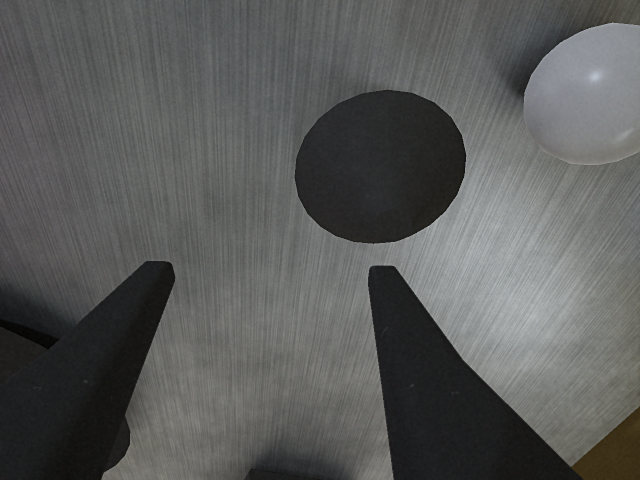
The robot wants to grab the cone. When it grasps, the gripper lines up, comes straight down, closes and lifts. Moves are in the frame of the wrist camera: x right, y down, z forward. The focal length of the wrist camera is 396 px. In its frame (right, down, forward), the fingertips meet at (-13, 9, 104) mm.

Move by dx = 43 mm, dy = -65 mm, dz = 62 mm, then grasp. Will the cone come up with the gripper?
No
